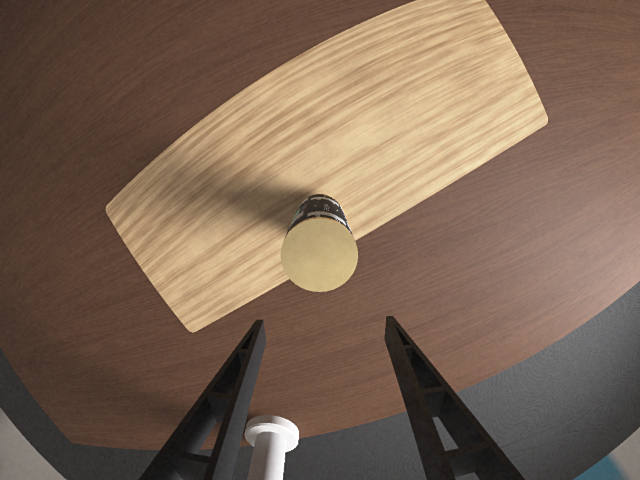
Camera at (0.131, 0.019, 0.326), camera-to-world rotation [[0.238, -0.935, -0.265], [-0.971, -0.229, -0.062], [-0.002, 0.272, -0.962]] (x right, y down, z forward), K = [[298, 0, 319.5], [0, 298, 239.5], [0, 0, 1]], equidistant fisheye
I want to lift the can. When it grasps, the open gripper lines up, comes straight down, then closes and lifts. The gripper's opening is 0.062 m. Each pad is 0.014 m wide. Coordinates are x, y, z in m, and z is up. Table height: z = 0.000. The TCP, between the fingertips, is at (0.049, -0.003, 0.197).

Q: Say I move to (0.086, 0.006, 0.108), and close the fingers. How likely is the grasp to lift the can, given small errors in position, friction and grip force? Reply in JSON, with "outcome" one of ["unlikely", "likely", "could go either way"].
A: {"outcome": "could go either way"}

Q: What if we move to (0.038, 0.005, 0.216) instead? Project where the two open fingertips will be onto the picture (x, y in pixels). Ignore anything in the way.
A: (239, 366) and (369, 365)

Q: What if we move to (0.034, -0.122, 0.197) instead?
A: (454, 382) and (530, 365)
